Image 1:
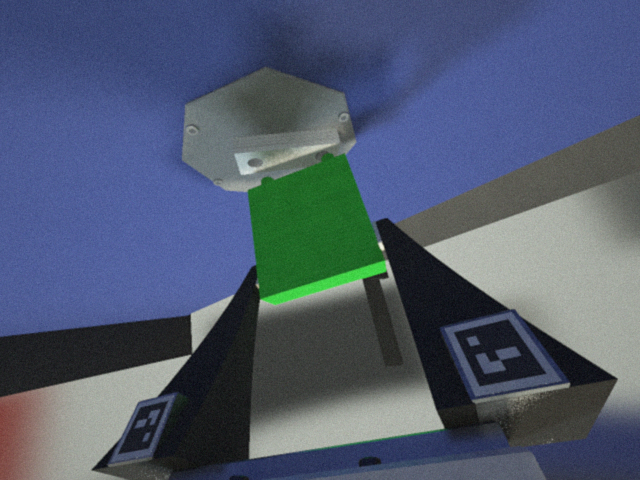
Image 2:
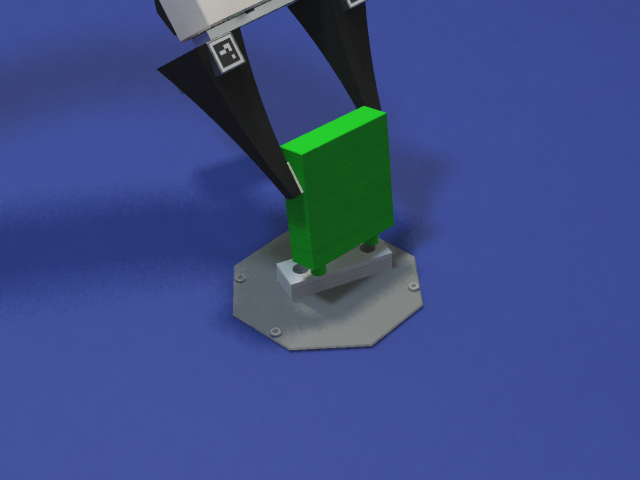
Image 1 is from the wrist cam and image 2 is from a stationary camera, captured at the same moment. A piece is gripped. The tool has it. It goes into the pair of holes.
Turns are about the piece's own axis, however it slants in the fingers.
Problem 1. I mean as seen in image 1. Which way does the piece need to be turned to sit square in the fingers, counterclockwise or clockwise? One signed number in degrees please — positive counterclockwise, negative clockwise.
6
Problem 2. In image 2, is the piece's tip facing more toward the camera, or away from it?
Away
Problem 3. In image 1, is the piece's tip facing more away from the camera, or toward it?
Away
